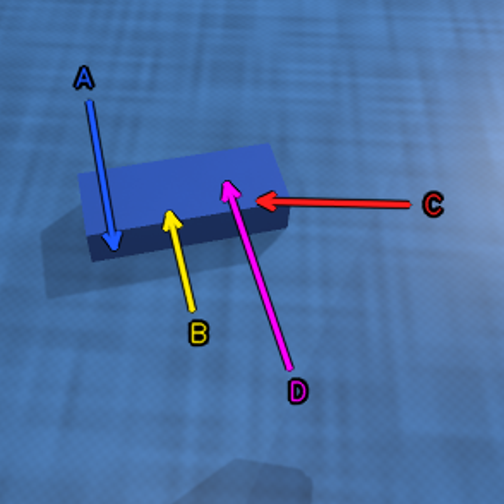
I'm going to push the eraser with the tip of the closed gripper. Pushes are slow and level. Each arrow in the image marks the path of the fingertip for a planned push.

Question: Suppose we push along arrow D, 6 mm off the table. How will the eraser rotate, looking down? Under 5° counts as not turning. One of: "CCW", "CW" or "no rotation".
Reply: CCW

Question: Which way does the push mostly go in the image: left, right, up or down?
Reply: up

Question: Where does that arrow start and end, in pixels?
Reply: From (289, 368) to (226, 184)
